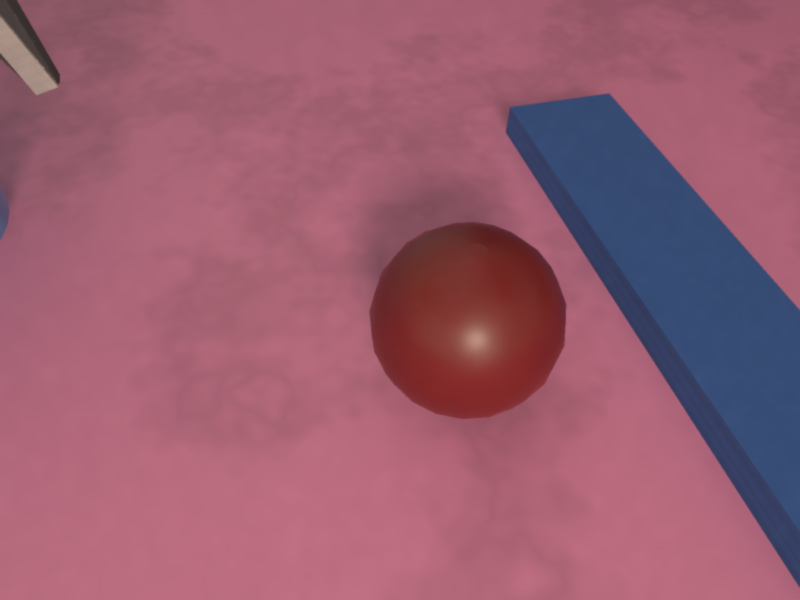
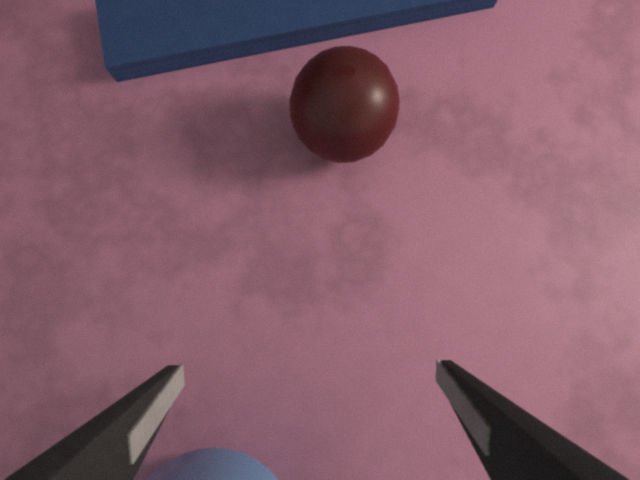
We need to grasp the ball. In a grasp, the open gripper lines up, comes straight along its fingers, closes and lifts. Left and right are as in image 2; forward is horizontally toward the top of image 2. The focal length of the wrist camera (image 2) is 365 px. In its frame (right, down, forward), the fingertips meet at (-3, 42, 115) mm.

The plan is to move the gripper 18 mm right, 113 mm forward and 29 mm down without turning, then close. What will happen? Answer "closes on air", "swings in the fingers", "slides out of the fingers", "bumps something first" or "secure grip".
secure grip
